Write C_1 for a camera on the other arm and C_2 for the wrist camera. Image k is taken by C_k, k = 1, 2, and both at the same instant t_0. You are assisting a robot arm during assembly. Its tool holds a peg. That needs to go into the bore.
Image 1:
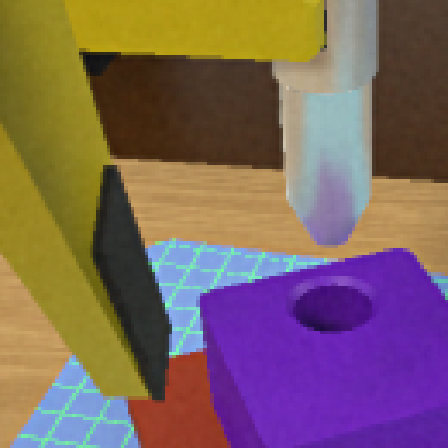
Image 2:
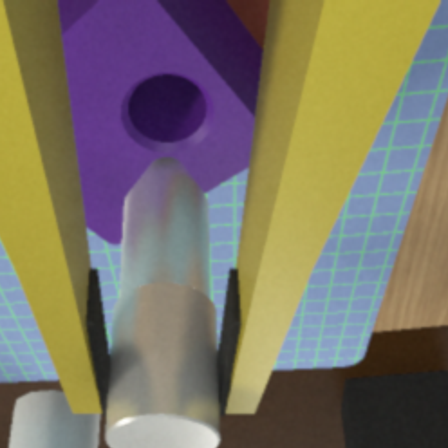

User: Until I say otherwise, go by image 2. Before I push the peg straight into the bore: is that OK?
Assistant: Yes. It's lined up and straight, so push it straight in.
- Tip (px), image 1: (330, 236)
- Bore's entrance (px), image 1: (333, 302)
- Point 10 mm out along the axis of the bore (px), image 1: (332, 272)
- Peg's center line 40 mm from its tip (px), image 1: (325, 92)
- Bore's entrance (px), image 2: (167, 115)
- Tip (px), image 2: (167, 171)
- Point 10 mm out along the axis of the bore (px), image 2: (167, 140)
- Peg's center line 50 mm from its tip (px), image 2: (164, 330)
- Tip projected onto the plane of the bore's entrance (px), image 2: (167, 114)
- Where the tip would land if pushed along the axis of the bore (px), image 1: (332, 302)
